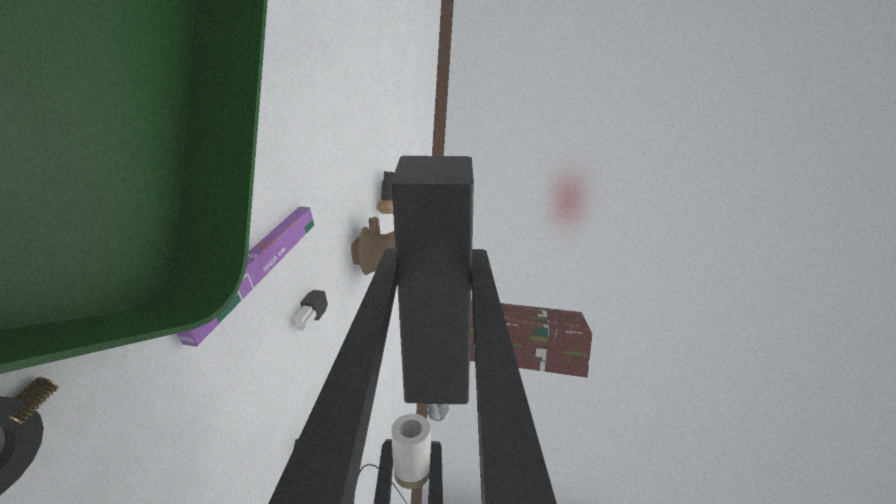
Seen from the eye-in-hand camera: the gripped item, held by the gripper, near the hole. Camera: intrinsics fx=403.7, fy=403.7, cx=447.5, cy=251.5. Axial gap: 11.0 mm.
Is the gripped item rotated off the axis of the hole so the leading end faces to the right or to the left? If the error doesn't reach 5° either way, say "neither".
neither
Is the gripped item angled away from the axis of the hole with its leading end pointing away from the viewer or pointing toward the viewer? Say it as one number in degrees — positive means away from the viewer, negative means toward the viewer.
9
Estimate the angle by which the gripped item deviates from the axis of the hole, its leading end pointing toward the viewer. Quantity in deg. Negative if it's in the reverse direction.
-9
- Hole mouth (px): (410,428)
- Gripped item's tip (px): (438,412)
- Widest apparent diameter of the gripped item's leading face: 21 px
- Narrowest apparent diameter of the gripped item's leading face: 18 px
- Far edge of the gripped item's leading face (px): (437,403)
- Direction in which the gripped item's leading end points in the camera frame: [0.00, 0.84, 0.54]
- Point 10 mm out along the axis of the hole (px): (410,412)
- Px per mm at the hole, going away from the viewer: 1.7
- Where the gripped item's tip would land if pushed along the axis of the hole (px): (437,430)
